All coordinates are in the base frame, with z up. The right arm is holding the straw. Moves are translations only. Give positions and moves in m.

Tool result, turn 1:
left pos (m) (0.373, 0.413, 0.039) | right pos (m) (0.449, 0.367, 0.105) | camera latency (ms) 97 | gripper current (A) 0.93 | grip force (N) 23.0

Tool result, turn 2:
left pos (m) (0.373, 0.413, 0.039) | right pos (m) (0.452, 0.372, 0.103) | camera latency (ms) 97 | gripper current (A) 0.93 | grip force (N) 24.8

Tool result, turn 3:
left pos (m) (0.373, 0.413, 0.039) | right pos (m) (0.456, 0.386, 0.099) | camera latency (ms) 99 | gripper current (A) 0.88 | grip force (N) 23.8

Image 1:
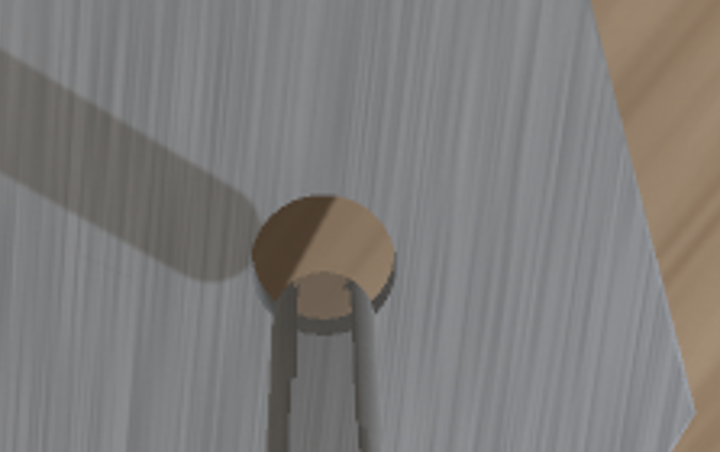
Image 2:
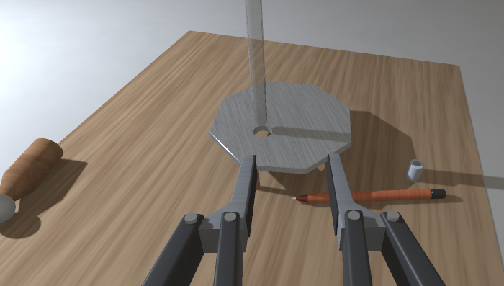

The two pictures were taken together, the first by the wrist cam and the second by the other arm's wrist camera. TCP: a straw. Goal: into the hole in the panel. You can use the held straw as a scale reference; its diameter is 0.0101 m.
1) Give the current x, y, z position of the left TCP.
(0.373, 0.413, 0.039)

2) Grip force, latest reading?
23.8 N
